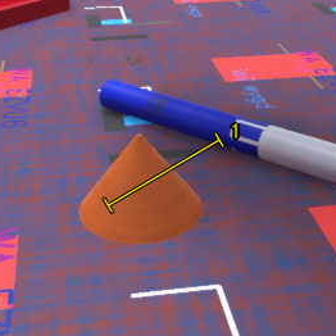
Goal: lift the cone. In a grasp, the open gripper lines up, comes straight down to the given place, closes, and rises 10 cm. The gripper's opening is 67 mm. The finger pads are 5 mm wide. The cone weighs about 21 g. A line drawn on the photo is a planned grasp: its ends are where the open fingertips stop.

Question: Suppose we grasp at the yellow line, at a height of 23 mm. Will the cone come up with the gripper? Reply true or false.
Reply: false
